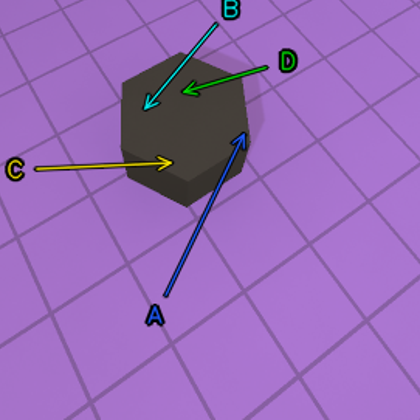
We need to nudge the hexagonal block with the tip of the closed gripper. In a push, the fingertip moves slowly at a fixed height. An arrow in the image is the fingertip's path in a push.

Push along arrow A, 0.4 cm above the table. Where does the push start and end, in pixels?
From (165, 295) to (243, 134)

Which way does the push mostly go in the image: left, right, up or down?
up

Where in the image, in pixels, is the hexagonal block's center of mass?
(183, 129)

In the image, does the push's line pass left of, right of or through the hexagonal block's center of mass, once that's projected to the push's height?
Right of it

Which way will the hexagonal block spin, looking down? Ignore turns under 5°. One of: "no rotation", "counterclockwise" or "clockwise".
counterclockwise
